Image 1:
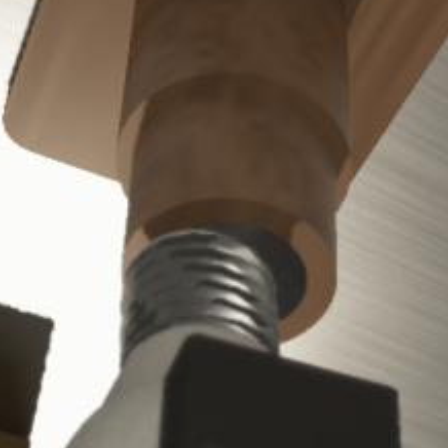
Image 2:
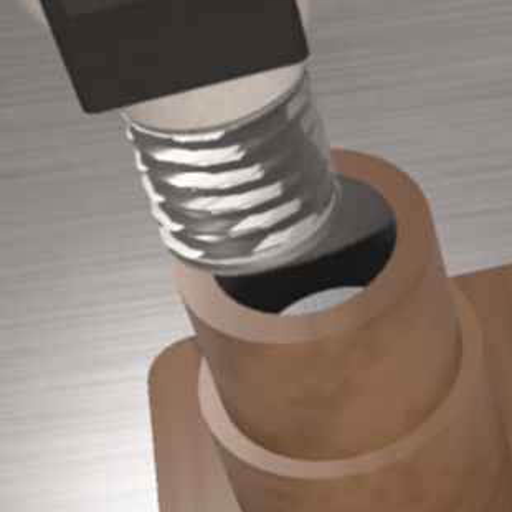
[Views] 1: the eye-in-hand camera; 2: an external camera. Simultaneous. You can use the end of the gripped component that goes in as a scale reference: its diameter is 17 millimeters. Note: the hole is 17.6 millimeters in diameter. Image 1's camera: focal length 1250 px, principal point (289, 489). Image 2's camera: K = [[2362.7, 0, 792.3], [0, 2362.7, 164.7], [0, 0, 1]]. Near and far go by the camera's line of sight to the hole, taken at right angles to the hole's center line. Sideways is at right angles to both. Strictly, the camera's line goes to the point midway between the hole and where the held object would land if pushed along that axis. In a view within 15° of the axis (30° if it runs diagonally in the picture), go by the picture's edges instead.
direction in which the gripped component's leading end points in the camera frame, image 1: [-0.07, -0.72, 0.69]
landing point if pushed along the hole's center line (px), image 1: (199, 266)
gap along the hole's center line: 3 mm
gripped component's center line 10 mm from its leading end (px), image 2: (228, 135)
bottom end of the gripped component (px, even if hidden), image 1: (198, 289)
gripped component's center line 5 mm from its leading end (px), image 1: (199, 318)
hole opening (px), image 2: (303, 242)
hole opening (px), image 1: (228, 280)

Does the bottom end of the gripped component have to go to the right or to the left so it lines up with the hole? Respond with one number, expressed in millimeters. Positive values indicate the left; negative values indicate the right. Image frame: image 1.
-3
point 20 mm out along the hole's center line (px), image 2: (256, 91)

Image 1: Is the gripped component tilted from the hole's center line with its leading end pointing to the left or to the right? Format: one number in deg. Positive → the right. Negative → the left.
-3.3
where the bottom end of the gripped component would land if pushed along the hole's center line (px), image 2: (263, 246)
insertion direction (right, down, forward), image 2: [0.06, 0.68, 0.73]
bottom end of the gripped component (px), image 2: (255, 221)

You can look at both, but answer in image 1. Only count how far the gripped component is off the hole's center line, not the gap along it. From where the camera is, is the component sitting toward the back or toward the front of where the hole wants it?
front

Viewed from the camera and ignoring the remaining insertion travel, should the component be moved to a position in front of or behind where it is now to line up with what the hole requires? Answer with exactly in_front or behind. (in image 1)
behind

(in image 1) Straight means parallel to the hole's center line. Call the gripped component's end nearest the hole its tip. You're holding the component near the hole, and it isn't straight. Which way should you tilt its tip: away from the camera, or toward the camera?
toward
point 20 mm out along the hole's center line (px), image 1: (222, 422)
